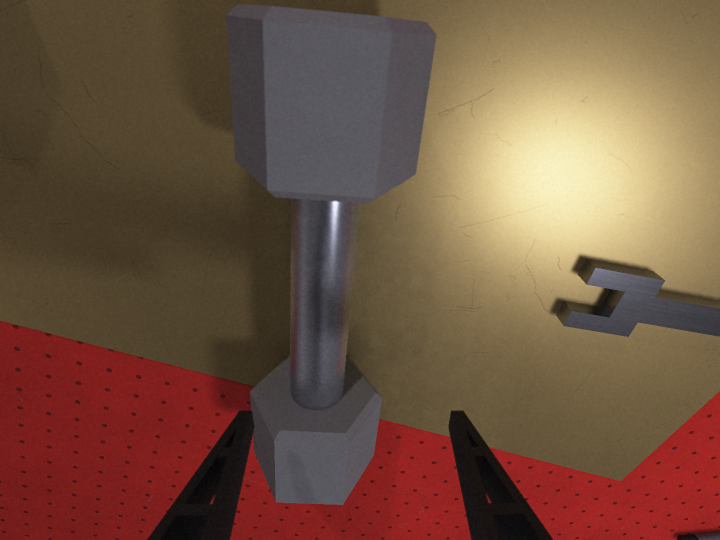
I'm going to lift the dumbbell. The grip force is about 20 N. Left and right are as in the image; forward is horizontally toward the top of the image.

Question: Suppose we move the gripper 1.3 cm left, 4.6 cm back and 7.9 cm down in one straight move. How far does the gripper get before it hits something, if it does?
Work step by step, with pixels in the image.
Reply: Path of the gripper's tip: [351, 418] to [328, 360]
Height above the table: 7.2 cm to -0.7 cm
After 5.5 cm, a finger hits the dumbbell at [262, 396].
Answer: About 5.5 cm

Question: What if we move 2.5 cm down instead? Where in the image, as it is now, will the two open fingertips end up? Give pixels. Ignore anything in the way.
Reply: [267, 364] and [436, 364]

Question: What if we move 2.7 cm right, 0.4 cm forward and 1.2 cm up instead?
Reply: [335, 442] and [548, 441]

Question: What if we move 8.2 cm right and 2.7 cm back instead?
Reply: [493, 468] and [670, 467]
